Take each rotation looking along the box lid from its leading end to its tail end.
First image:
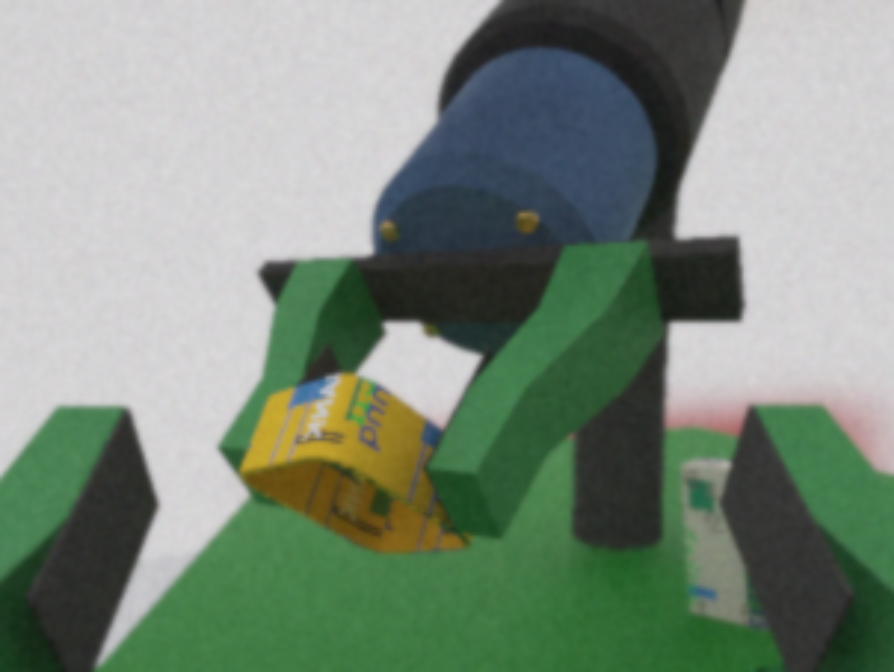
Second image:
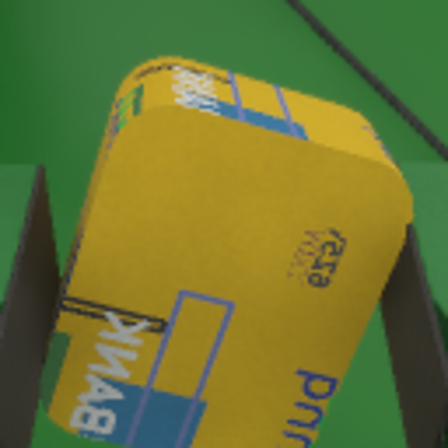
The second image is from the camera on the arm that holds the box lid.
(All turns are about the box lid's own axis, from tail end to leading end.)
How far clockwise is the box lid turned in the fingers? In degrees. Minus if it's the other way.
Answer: -18
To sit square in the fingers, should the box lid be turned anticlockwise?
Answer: no
